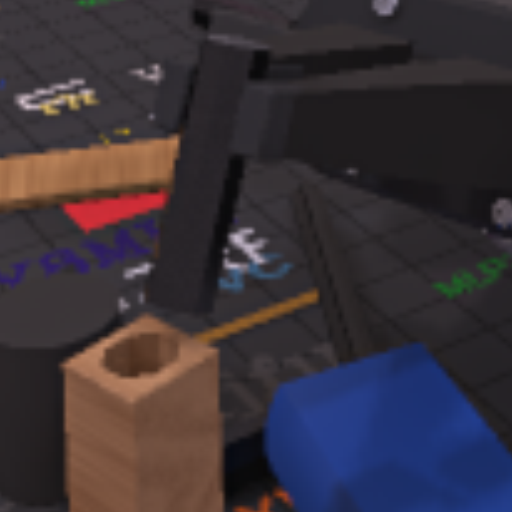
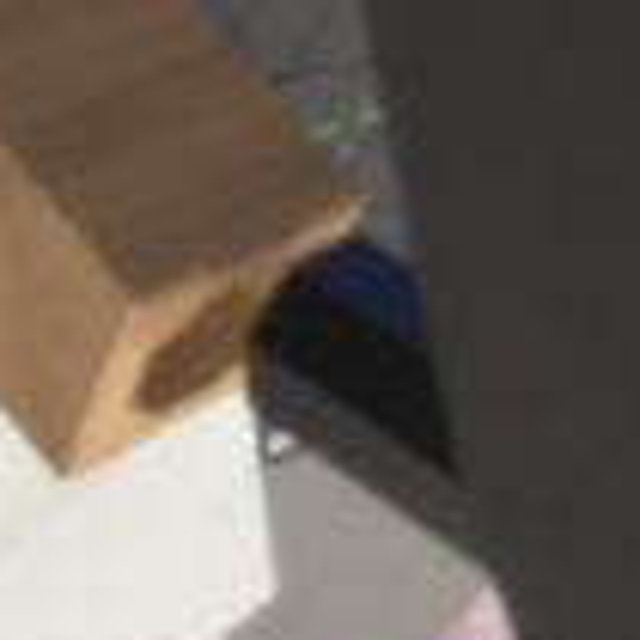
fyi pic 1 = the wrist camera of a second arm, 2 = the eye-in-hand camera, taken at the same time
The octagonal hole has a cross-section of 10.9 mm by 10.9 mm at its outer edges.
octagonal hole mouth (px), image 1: (140, 354)
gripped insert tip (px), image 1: (177, 302)
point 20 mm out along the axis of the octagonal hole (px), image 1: (136, 225)
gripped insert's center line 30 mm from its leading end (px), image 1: (224, 97)
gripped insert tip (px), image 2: (319, 327)
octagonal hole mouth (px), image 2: (213, 343)
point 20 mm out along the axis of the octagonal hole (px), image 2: (453, 624)
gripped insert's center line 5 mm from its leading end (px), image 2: (389, 373)
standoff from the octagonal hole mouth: 5 mm
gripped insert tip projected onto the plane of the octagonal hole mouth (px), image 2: (259, 258)
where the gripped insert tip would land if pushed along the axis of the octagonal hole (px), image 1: (179, 333)
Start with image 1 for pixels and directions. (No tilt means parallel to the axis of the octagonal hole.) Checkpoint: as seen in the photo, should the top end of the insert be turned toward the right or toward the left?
left
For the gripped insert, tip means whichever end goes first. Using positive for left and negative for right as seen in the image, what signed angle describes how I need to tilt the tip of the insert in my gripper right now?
-16°
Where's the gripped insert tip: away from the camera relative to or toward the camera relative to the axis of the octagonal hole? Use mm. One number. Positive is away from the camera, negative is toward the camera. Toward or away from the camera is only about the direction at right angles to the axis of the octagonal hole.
+4
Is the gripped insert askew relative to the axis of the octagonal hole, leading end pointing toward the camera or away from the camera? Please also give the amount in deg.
toward, 15 degrees
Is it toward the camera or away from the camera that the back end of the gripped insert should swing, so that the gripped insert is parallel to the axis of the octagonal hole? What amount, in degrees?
toward, 15 degrees
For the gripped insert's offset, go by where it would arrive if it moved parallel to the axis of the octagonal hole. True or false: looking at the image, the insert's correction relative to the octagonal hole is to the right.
False
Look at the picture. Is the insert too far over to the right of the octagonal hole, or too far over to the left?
right
